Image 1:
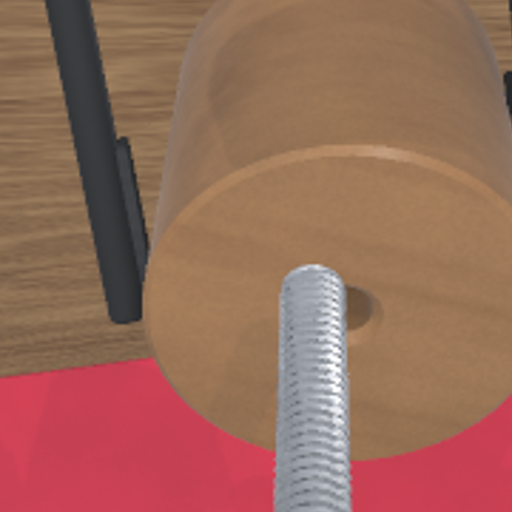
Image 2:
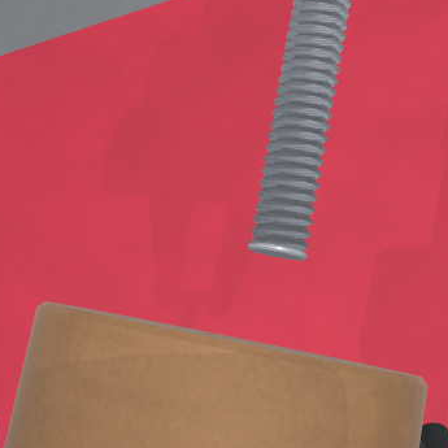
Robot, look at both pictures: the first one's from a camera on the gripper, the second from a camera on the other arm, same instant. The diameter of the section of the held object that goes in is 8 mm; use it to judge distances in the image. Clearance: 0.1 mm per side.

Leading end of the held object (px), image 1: (312, 288)
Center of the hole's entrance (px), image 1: (343, 316)
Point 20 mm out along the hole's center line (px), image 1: (346, 418)
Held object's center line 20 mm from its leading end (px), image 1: (312, 400)
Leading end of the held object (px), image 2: (276, 254)
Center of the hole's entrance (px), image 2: (232, 338)
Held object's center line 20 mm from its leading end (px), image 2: (303, 107)
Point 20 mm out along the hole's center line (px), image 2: (257, 204)
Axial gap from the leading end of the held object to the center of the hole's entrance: 12 mm
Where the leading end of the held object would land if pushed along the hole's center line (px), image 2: (260, 345)
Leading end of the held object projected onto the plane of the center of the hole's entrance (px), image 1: (312, 232)
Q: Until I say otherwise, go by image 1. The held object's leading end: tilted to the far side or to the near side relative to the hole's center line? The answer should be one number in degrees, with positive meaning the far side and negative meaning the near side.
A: 0
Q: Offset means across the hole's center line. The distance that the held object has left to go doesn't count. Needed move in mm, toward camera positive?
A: -14 mm
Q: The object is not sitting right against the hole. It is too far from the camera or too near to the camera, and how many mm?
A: Too near to the camera, by 14 mm.
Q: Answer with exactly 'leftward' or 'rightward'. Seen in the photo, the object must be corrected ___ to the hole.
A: rightward
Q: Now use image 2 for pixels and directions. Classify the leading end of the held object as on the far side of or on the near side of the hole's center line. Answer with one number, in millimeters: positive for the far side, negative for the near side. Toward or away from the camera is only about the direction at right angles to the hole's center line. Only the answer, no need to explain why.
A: -14
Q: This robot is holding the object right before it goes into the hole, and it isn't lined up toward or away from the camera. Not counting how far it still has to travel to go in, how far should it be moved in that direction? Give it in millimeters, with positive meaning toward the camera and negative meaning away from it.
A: -14 mm
